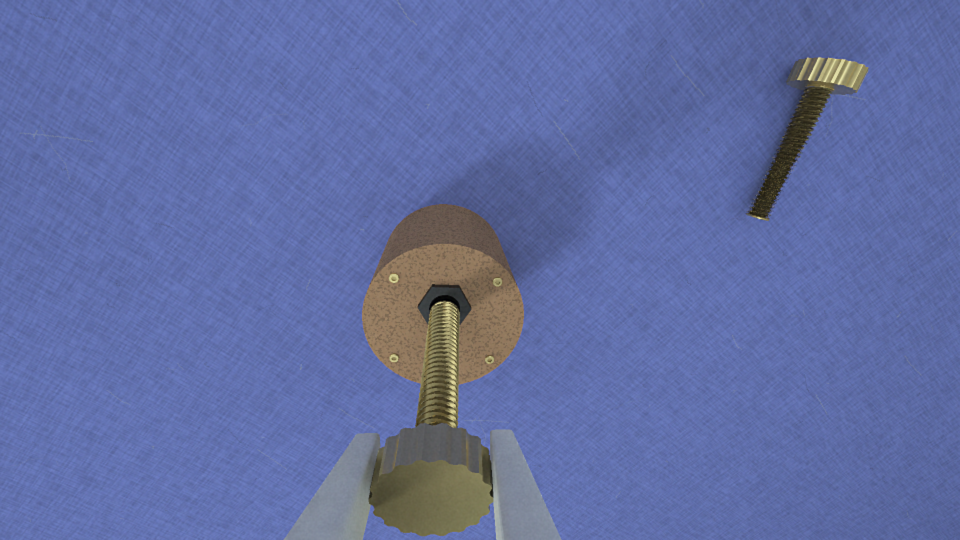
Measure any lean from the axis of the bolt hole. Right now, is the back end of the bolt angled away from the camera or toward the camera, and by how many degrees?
Away from the camera, 6 degrees

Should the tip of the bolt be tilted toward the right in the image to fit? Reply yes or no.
no

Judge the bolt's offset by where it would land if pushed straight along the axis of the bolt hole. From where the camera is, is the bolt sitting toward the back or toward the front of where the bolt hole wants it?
back

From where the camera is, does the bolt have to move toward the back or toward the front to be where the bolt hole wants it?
front
